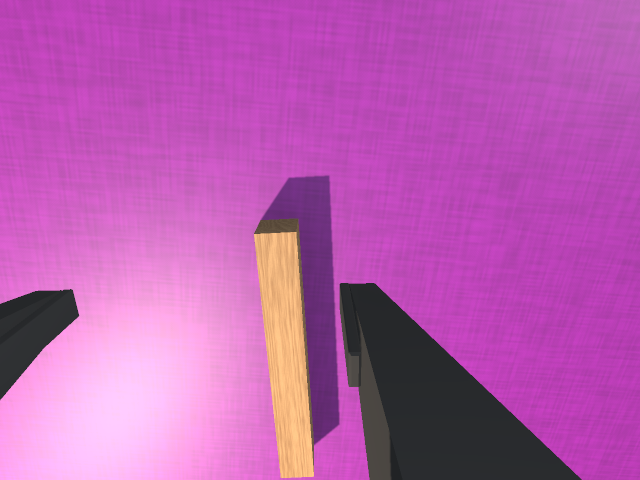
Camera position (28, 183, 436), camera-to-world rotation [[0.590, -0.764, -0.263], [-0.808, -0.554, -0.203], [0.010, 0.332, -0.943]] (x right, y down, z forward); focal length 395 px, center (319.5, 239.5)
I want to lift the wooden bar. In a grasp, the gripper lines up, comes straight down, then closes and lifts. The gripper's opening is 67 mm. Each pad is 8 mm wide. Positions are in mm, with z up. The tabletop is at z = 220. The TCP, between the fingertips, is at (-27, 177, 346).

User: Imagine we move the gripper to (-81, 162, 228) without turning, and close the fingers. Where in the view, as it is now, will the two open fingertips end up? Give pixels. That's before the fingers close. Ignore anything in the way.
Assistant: (177, 285) and (292, 283)

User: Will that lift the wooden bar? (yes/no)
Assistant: no

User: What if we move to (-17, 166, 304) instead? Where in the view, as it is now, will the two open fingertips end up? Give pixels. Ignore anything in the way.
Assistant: (184, 242) and (374, 238)
